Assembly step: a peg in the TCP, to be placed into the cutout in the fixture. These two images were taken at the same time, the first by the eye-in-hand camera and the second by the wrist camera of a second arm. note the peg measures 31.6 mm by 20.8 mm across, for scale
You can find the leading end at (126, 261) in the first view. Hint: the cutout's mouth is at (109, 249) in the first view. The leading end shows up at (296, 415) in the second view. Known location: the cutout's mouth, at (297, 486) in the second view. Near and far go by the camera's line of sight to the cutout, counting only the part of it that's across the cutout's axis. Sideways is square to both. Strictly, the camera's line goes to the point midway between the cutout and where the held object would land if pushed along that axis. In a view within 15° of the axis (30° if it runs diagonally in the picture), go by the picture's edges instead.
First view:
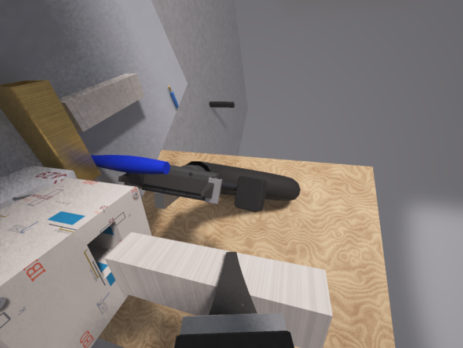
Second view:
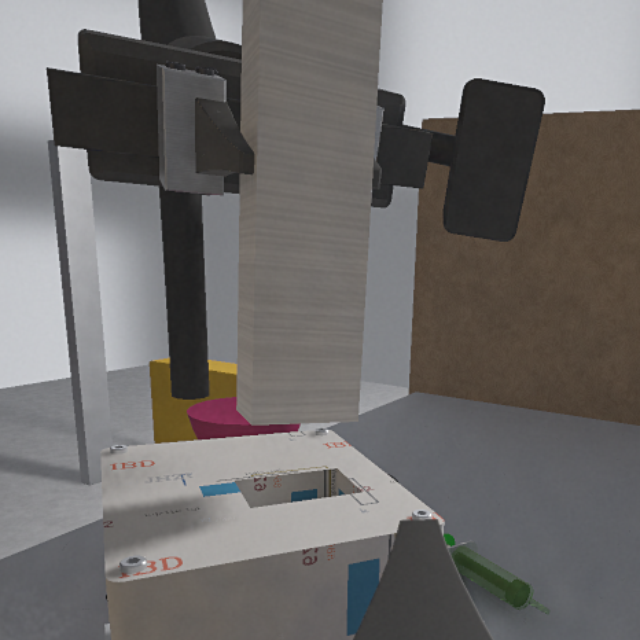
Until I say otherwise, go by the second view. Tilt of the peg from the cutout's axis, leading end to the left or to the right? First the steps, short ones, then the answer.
Leading end at (296, 415)
50 mm back along its center line: (303, 244)
If it were straight, that would be at (296, 243)
The difference has a component of 6.3 px to the right
At about 3.61 px/mm, that's 6.3 / 3.61 = 1.7 mm
Its rear end leans asin(1.7 / 50) = 2° that way, so its leading end points to the left
Answer: Left
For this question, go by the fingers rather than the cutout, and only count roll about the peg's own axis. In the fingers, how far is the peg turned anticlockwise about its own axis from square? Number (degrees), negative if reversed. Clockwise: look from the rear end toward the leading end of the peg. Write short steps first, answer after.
Across its leading end, its midline runs from (243, 417) to (345, 414)
Square in the fingers, that would run from (243, 417) to (345, 414)
So it's rolled about 0°
Answer: 0
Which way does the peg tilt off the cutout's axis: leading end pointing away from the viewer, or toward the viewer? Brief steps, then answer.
If it were straight, the peg would be seen about 75° from end-on
It's seen about 78° from end-on
Its rear end leans 78 - 75 = 3° away from the viewer, so its leading end points toward the viewer
Answer: Toward
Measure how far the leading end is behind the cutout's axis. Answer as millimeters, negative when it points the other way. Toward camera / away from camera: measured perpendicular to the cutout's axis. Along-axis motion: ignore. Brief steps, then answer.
The second view: leading end at (296, 415), cutout at (297, 486)
The first view: leading end at (126, 261), cutout at (109, 249)
Let g be the gap along the axis, d the offset away from the second view's camera, and s the offset to the right in the second view
s ≈ -0.3 mm
In the second view it looks 21.3 mm out along the axis: 0.93 g + 0.37 d = 21.3
In the first view it looks 12.3 mm out along the axis: 0.76 g - 0.49 d - 0.42 s = 12.3
Solving: g = 20.3 mm, d = 6.6 mm
Answer: 6.6
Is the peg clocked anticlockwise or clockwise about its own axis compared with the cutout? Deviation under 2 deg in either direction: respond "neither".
neither
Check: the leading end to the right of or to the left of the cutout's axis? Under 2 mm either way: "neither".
neither
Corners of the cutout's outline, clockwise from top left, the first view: (86, 244), (115, 220), (127, 253), (104, 279)
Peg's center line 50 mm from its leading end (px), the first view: (196, 279)
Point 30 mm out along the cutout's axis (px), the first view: (146, 258)
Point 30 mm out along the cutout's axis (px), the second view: (297, 389)
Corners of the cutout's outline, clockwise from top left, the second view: (234, 480), (337, 468), (363, 492), (250, 508)
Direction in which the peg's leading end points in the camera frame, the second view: [-0.08, 0.97, 0.21]
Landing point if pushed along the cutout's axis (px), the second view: (296, 478)
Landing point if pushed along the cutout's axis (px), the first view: (101, 255)
